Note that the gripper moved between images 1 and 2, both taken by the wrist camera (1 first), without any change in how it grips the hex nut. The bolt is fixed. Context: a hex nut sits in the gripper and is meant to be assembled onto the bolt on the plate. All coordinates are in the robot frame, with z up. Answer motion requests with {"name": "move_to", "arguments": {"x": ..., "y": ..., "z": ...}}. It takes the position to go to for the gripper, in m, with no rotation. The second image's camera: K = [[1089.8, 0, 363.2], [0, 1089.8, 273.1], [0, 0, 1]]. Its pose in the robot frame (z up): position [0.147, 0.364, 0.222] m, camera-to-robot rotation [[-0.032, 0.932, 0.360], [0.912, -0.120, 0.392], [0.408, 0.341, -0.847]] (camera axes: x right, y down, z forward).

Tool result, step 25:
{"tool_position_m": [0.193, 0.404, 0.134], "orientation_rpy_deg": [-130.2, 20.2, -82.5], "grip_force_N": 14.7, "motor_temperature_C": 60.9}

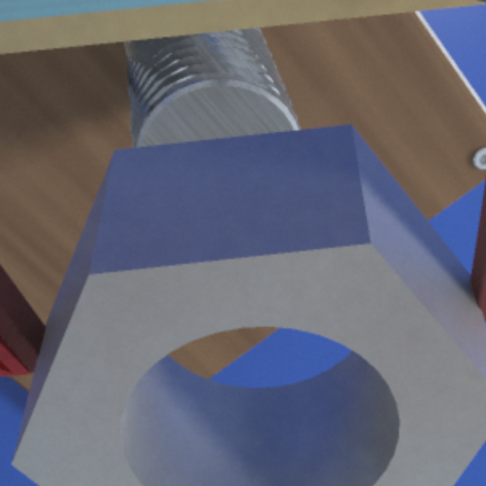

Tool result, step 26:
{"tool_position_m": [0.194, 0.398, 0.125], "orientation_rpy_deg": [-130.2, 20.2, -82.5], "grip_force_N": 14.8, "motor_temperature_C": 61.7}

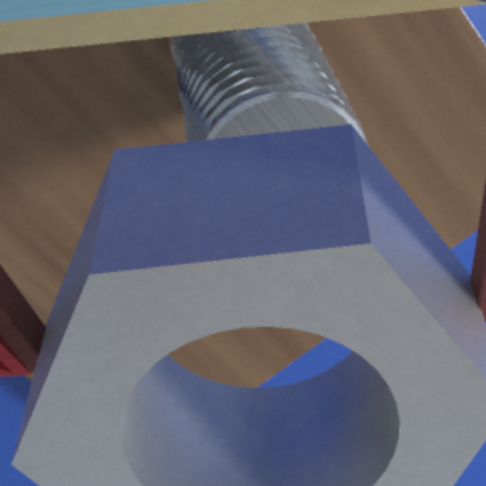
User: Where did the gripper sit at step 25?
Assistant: [0.193, 0.404, 0.134]

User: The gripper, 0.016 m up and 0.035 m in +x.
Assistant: {"name": "move_to", "arguments": {"x": 0.229, "y": 0.398, "z": 0.141}}
